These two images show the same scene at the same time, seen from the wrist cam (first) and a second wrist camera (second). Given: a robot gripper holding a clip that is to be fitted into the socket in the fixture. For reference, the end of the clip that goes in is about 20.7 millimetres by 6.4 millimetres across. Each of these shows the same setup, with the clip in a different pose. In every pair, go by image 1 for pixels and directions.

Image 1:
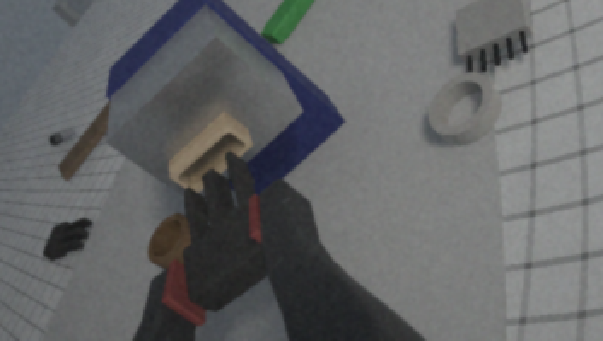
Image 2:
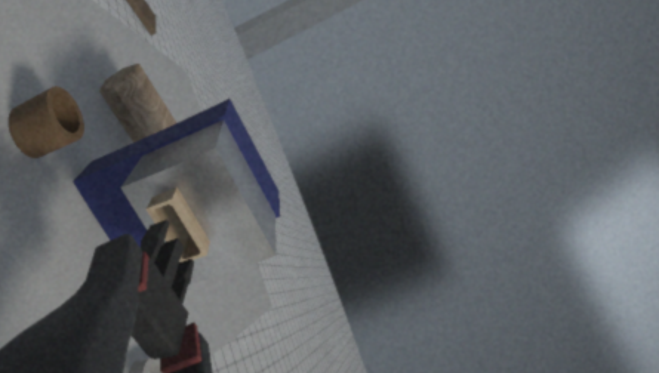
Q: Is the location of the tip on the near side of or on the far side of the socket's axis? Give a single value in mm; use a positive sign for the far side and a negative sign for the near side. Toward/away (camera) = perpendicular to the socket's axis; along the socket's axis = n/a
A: 0.0
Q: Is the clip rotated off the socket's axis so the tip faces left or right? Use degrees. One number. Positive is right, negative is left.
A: 0

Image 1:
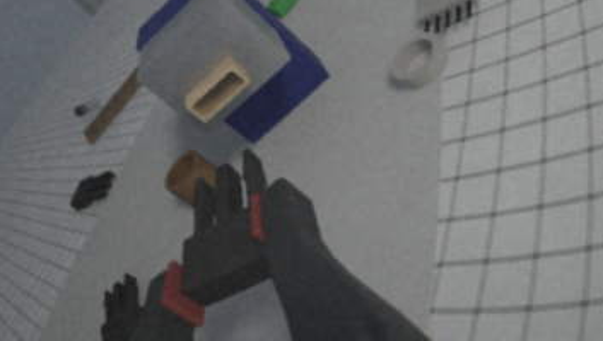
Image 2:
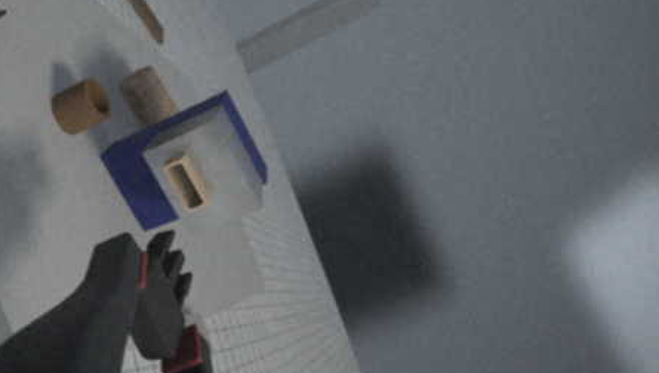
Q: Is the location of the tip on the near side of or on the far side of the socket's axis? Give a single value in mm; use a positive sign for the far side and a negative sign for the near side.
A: -6.2
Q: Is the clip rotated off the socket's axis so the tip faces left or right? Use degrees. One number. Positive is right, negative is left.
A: 5

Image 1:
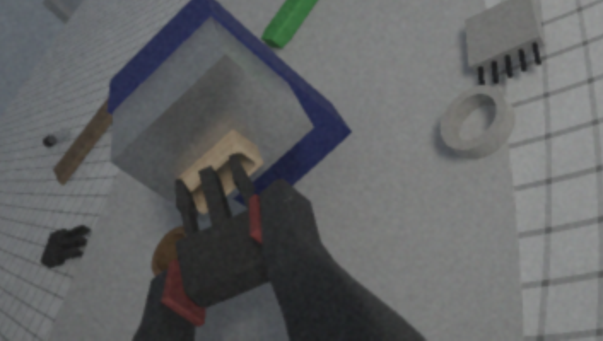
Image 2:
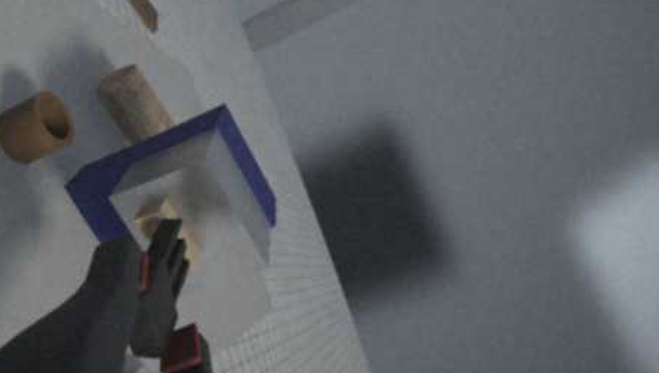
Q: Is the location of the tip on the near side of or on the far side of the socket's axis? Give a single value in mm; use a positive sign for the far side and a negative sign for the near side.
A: -3.8
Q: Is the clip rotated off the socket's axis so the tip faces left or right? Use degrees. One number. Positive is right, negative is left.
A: -1

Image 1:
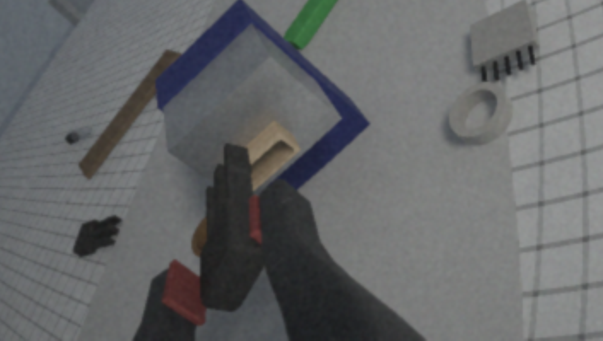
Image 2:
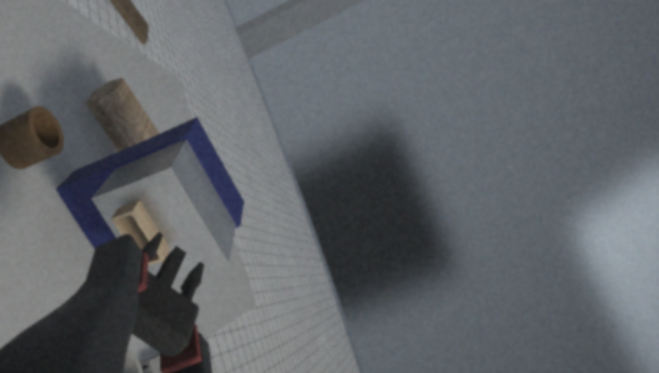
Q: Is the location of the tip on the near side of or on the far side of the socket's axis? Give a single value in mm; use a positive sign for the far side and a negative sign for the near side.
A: -19.0
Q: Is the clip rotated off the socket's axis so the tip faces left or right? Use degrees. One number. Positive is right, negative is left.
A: 8
